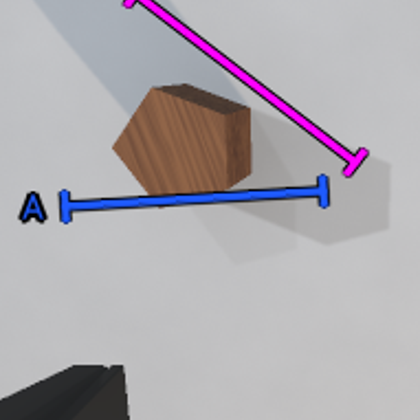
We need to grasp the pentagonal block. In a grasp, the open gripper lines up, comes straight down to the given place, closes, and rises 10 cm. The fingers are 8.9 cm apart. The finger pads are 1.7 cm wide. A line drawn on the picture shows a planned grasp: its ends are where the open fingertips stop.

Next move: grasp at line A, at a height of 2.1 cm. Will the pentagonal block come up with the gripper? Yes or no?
Yes
